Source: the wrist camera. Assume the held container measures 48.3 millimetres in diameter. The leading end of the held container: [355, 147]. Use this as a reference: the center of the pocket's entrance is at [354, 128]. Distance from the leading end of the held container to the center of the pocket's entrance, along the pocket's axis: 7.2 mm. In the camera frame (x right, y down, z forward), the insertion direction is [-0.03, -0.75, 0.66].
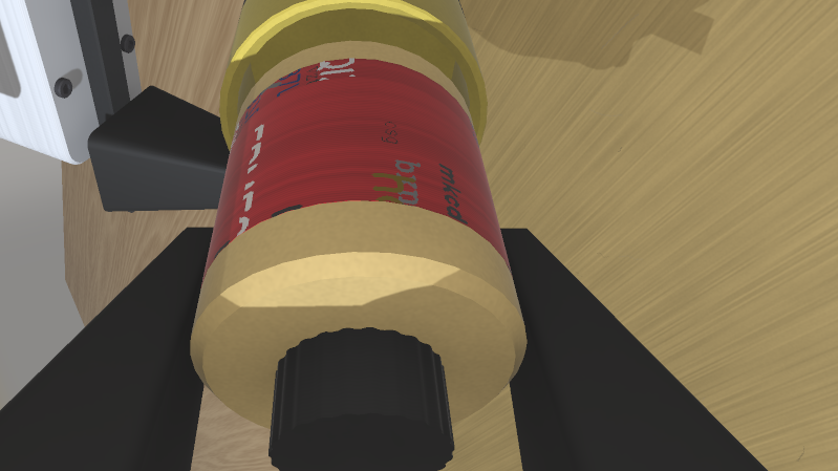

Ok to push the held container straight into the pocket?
Yes. It's lined up and straight, so slide it straight in.
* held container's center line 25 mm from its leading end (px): [357, 233]
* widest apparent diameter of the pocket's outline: 234 px
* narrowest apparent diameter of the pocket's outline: 198 px
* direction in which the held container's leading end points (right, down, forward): [-0.03, -0.75, 0.66]
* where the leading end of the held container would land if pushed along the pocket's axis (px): [354, 127]
